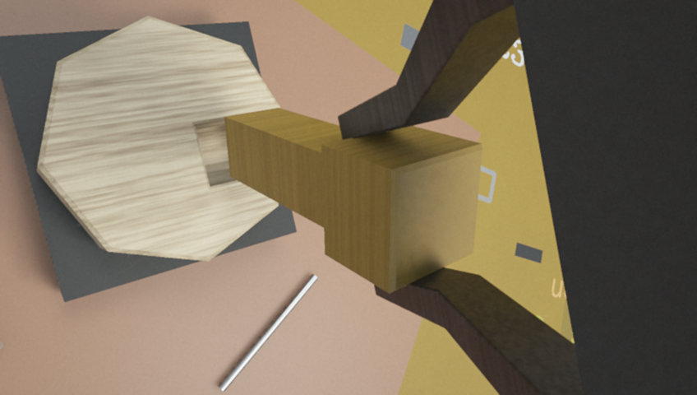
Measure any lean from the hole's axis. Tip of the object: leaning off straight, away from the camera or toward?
Toward
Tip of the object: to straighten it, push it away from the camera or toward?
Away
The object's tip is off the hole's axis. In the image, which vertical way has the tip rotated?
Up
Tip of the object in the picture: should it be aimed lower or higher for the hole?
lower
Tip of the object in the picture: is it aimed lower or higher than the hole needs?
higher
